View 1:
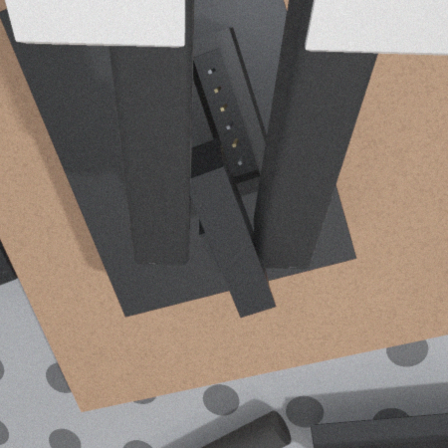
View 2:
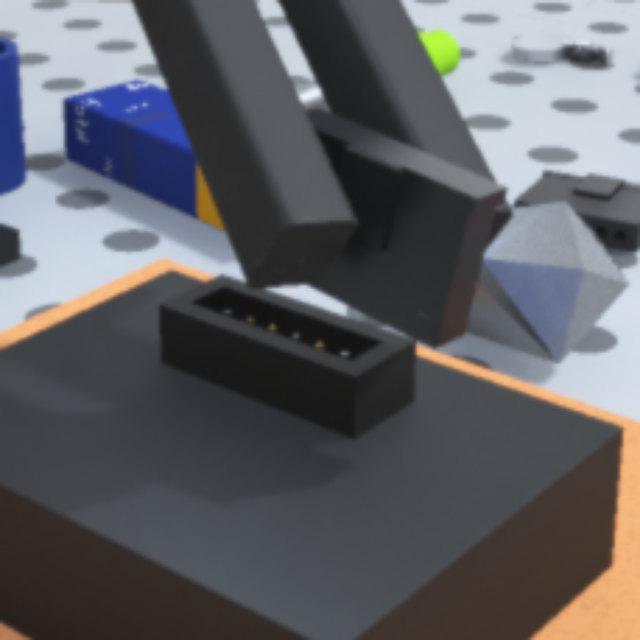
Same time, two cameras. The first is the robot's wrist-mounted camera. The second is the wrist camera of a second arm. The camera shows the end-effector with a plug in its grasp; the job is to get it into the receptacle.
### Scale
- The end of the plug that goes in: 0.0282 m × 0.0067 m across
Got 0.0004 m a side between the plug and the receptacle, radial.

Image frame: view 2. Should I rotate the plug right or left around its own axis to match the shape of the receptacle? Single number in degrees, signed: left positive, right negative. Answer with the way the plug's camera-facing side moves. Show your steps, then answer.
Across its leading end, its midline runs from [277, 258] to [449, 344]
Matched to the receptacle, that would run from [278, 258] to [448, 344]
So it's rolled about 1° right
=> 1
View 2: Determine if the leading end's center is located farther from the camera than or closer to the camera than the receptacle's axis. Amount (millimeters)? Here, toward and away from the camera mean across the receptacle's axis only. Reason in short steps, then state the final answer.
Leading end at [360, 300], receptacle at [284, 321]
Gap along the axis ≈ 9.4 mm
Pushed straight in, it lands at [359, 364]
Its miss has a component of 41.7 px closer to the camera
Scale that way ≈ 3.28 px/mm
Offset = 41.7 / 3.28 = 12.7 mm
=> closer, 12.7 mm
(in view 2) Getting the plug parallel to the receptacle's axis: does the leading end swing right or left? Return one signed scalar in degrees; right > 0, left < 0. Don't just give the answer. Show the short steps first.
Leading end at [360, 300]
20 mm back along its center line: [391, 158]
If it were straight, that would be at [362, 156]
The difference has a component of 29.5 px right
At about 7.96 px/mm, that's 29.5 / 7.96 = 3.7 mm
Its tail end leans asin(3.7 / 20) = 11° that way, so its leading end points left
=> 11
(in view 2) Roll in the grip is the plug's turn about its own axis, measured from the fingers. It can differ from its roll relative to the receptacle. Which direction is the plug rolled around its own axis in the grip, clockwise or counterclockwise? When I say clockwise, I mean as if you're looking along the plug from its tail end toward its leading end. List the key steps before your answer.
Across its leading end, its midline runs from [277, 258] to [449, 344]
Square in the fingers, that would run from [306, 253] to [419, 351]
So it's rolled about 22° counterclockwise
=> counterclockwise
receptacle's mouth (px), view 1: [224, 119]
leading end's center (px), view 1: [226, 203]
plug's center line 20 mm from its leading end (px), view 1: [232, 244]
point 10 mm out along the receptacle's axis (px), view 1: [219, 126]
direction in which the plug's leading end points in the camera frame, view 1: [0.00, -0.43, 0.90]
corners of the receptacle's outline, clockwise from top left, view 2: [189, 302], [223, 286], [384, 341], [351, 361]
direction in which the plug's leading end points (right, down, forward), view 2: [-0.17, 0.91, 0.37]
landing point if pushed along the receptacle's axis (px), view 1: [230, 191]
